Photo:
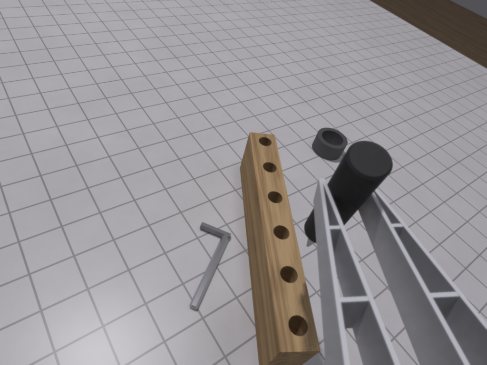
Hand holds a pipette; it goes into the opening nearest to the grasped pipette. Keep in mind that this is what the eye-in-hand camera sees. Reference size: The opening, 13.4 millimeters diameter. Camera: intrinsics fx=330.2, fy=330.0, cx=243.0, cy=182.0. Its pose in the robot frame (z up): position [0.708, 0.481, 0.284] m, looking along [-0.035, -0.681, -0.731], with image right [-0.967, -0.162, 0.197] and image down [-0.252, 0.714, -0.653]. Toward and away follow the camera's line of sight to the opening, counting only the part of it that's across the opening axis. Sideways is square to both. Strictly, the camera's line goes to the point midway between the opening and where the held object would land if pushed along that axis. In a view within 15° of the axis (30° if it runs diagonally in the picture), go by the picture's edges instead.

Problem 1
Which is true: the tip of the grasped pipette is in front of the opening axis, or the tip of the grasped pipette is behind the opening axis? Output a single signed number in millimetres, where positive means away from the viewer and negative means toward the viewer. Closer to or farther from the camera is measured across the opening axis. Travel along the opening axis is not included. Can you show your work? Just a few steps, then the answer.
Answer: Leading end at x=307, y=245, opening at x=288, y=274
Gap along the axis ≈ 38.1 mm
Pushed straight in, it lands at x=290, y=272
Its miss has a component of 2.6 px away from the viewer
Scale that way ≈ 1.17 px/mm
Offset = 2.6 / 1.17 = 2.2 mm
Answer: 2.2
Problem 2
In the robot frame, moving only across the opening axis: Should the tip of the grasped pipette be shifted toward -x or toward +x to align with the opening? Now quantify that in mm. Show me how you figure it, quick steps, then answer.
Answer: Move to the right ≈ 0.2 mm, along [-0.90, 0.43, 0.00]
Move away from the viewer ≈ -2.3 mm, along [-0.43, -0.90, 0.00]
x: 0.2 × -0.9 + -2.3 × -0.43 = 0.8 mm
Answer: 0.8 mm +x
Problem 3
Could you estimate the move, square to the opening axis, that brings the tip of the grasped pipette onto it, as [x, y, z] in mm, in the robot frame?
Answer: [0.8, 2.1, 0.0]
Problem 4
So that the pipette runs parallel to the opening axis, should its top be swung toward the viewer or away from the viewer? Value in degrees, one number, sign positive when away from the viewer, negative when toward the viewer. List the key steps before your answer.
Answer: Leading end at x=307, y=245
50 mm back along its center line: x=329, y=215
If it were straight, that would be at x=339, y=197
The difference has a component of 17.5 px toward the viewer
At about 1.32 px/mm, that's 17.5 / 1.32 = 13.3 mm
Its top leans asin(13.3 / 50) = 15° that way, so its leading end points away from the viewer
Answer: 15
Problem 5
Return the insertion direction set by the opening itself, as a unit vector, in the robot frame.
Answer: [0.00, 0.00, -1.00]
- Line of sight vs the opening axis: 32°
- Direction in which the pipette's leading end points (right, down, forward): [-0.05, 0.48, 0.88]
